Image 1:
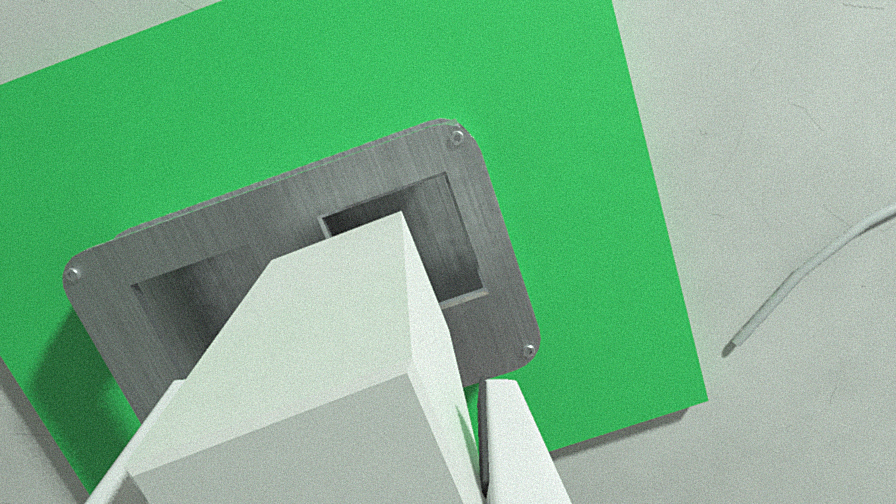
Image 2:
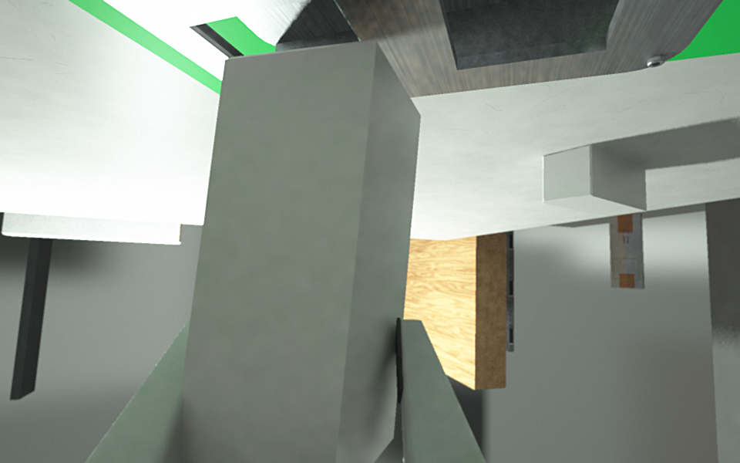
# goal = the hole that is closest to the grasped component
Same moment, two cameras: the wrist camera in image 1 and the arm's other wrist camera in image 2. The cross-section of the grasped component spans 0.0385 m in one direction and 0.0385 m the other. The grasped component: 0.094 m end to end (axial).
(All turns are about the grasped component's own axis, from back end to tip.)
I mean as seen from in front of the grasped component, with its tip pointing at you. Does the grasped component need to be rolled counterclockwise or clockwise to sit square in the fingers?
counterclockwise

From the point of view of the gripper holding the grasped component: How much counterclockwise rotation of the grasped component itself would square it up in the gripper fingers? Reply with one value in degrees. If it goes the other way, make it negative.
-20

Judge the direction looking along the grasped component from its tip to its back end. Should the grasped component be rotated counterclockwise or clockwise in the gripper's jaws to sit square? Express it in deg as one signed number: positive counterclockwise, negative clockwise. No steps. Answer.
+20
